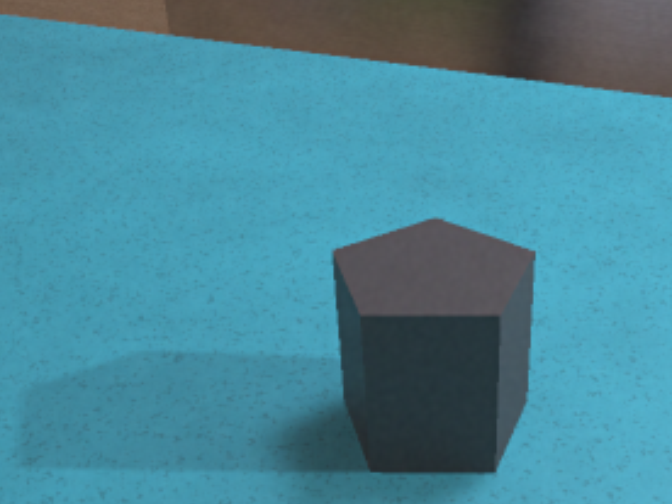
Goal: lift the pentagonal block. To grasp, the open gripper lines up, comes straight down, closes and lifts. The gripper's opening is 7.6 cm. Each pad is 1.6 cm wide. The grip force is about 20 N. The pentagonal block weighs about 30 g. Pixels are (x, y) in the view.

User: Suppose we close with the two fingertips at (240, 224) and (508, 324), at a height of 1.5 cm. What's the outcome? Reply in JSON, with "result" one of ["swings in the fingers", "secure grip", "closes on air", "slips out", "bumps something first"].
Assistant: {"result": "bumps something first"}
